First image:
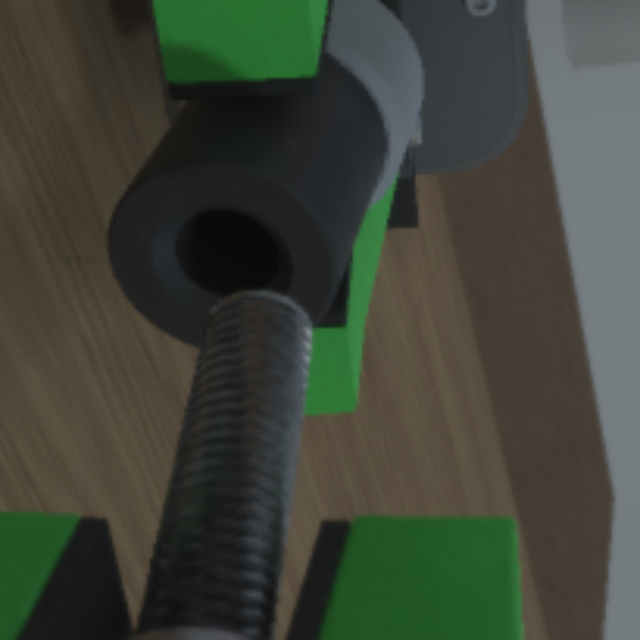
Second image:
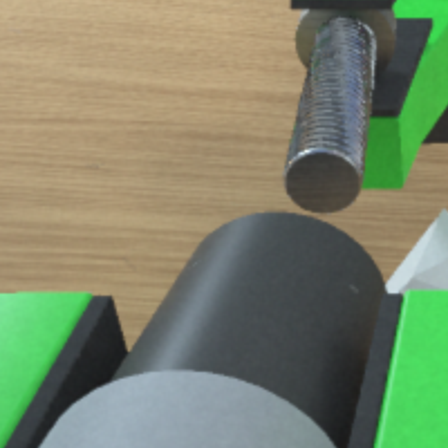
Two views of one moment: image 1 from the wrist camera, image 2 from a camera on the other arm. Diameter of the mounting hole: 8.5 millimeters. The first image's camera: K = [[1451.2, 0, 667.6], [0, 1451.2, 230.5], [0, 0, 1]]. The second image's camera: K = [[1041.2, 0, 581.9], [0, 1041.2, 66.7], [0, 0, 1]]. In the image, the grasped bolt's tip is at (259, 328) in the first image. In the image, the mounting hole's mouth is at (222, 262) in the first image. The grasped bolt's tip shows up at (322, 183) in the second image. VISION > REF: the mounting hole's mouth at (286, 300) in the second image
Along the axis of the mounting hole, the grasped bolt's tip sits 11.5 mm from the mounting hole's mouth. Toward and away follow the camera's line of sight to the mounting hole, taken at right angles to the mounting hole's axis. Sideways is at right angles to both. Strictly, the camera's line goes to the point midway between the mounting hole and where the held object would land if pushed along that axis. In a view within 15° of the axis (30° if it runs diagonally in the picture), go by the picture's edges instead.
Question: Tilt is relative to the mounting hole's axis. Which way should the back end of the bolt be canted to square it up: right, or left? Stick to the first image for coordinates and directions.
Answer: It should be canted left.
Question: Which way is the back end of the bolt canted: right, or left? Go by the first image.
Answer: It's canted right.
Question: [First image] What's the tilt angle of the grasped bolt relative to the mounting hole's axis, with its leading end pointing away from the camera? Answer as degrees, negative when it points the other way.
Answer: -2.9
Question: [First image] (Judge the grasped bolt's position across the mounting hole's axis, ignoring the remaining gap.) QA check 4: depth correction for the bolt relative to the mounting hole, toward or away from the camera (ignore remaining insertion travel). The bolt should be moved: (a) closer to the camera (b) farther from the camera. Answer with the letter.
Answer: b
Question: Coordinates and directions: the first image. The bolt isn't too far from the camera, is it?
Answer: No, it isn't.
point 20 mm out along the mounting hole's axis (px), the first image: (145, 411)
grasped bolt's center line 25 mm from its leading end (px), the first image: (212, 596)
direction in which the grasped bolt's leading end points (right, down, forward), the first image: [-0.11, -0.59, 0.80]
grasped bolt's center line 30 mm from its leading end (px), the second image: (344, 51)
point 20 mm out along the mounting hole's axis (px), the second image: (332, 197)
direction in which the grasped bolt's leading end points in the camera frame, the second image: [0.13, 0.45, -0.88]
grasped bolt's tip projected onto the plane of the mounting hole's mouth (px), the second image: (294, 242)
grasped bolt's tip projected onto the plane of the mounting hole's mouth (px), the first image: (294, 250)
